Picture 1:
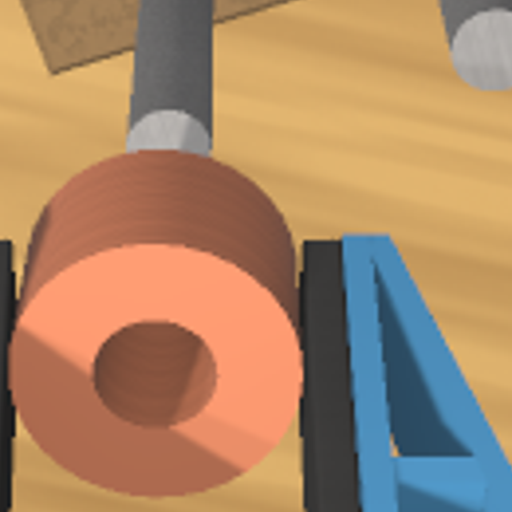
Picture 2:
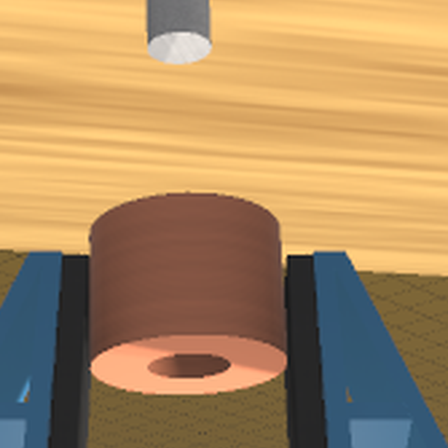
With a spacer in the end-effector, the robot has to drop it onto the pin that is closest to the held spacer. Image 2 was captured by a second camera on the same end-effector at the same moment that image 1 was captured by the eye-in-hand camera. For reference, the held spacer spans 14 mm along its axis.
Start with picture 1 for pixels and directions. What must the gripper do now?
It's lined up and straight, so guide it straight on.
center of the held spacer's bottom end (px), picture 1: (161, 269)
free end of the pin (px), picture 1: (168, 149)
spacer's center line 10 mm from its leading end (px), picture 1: (156, 345)
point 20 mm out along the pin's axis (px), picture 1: (161, 278)
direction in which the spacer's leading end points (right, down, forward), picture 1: [0.03, -0.46, 0.89]
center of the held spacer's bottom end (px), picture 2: (184, 229)
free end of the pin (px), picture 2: (179, 48)
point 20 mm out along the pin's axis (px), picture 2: (184, 234)
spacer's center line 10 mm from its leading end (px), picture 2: (188, 330)
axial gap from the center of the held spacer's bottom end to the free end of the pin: 19.4 mm
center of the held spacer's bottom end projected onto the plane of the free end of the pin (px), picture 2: (179, 50)
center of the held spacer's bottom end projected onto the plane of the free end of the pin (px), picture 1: (168, 145)
